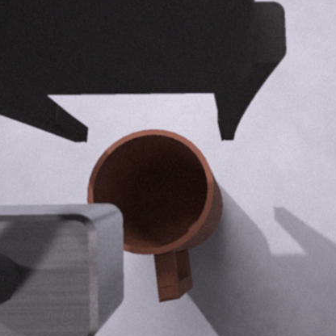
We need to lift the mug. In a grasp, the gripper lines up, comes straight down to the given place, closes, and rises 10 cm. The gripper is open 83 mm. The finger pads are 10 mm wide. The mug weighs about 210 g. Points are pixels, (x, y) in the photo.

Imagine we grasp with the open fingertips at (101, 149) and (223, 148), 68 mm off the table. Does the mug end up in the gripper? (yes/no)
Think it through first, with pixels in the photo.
Way in: clear.
The fingers overlap it by 25 mm from their tips.
They meet a corner or a slope.
That's too steep for friction to hold.
Answer: no
